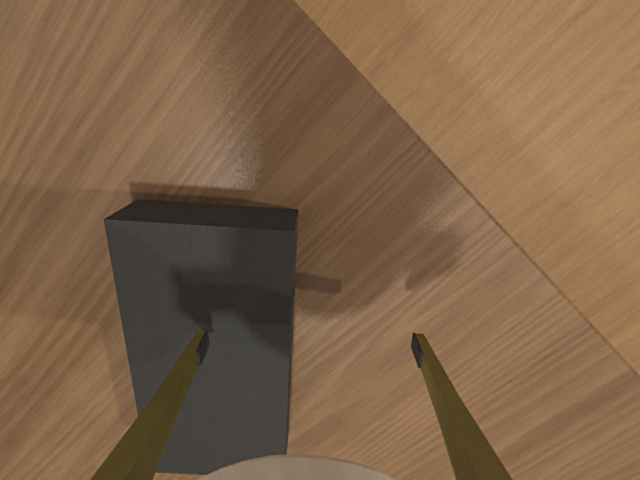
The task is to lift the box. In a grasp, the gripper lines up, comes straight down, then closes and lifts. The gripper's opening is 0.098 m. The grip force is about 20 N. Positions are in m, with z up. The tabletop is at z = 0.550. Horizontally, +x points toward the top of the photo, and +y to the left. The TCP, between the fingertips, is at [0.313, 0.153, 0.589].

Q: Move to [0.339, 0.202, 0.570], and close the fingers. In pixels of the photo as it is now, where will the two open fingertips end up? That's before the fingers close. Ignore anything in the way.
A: [117, 271] and [310, 273]

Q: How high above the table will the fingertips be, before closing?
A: 0.020 m

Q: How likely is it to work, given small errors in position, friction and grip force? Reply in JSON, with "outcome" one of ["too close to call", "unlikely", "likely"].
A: {"outcome": "likely"}
